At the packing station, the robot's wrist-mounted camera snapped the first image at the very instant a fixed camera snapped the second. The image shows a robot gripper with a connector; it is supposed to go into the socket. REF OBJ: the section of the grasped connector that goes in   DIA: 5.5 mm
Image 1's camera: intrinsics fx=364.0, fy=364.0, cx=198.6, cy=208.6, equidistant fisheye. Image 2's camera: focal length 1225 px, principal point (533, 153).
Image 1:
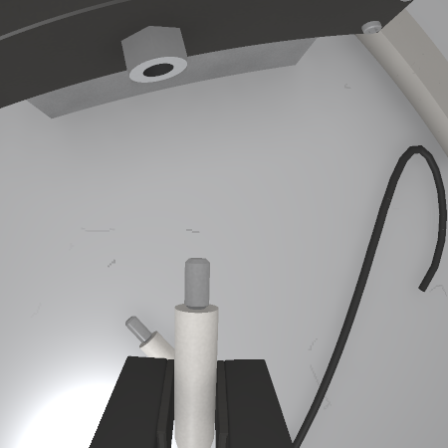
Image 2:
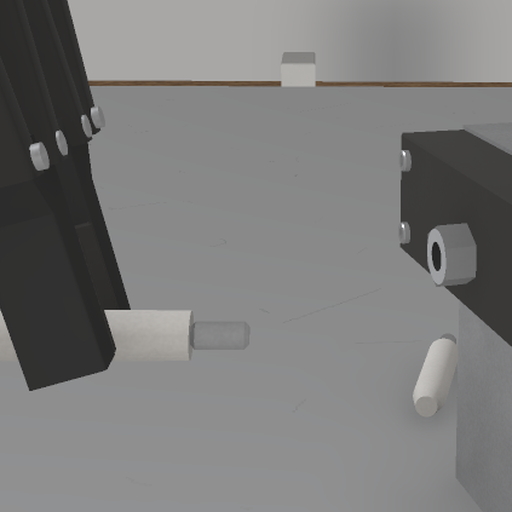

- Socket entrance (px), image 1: (158, 70)
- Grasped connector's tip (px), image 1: (197, 258)
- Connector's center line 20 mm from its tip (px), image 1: (196, 345)
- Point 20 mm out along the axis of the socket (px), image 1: (181, 169)
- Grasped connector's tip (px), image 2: (249, 335)
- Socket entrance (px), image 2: (436, 256)
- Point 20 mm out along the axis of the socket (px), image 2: (341, 265)
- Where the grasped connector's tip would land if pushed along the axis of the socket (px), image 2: (434, 313)
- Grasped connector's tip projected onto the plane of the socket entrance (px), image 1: (157, 91)
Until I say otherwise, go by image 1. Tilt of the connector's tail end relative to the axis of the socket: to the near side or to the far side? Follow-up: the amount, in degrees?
2.1° to the near side
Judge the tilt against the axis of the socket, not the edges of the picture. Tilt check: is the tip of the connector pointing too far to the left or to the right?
right
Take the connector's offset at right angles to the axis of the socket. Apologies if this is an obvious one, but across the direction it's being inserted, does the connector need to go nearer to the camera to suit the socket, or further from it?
nearer
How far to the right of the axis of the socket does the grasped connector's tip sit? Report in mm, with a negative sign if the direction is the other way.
-1
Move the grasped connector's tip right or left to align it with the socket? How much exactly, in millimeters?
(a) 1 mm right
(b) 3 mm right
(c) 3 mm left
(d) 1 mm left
a
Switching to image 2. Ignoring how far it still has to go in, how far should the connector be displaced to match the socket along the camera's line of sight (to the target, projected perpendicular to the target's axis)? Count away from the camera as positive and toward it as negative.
-5 mm
